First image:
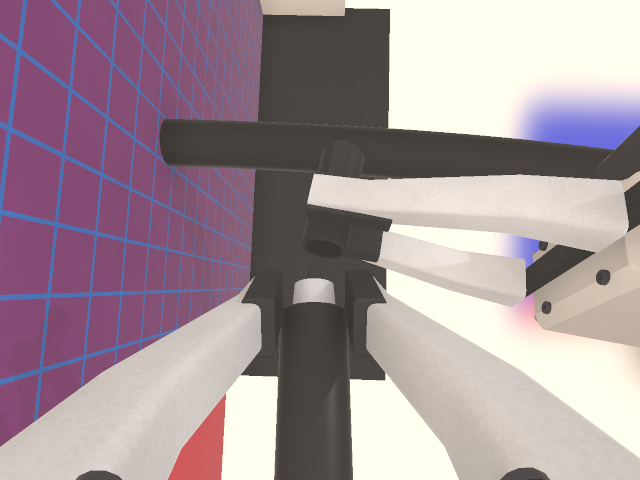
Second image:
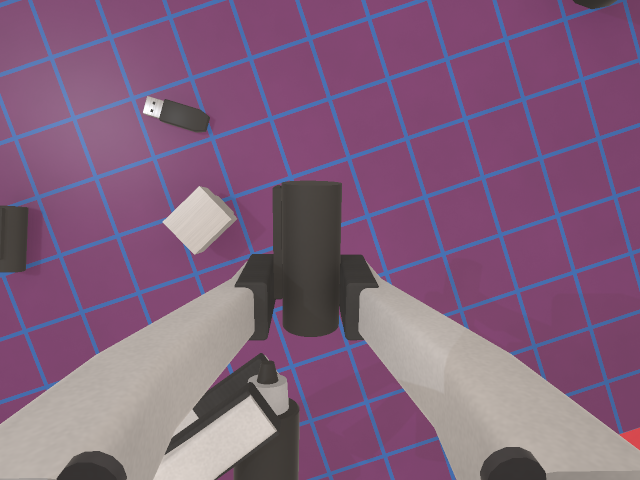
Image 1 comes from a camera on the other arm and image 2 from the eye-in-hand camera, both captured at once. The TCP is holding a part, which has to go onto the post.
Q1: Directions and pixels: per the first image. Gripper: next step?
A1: Tilt the part's back end 11° left, pivoting on its leading end. Shift the part 3 mm left and 13 mm to the near side. Then guide it straight on.
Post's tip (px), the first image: [314, 268]
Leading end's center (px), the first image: [324, 249]
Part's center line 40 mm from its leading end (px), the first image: [341, 161]
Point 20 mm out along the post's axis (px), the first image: [314, 214]
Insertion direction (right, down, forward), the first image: [0.00, 0.90, -0.44]
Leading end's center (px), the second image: [310, 324]
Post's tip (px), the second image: [267, 362]
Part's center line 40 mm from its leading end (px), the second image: [311, 194]
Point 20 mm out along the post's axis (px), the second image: [268, 299]
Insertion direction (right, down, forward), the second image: [-0.02, 1.00, 0.03]
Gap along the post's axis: 13 mm
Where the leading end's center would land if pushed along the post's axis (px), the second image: [310, 366]
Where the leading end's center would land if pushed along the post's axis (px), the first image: [324, 282]

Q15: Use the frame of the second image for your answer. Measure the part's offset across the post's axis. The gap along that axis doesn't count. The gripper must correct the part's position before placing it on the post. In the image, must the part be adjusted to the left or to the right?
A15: To the left

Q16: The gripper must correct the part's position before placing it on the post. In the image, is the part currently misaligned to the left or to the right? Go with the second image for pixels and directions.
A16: To the right

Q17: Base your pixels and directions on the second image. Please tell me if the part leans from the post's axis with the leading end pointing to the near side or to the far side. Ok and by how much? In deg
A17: Far side, 11°

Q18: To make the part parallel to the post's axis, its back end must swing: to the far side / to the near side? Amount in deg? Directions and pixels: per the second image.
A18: Far side, 11°
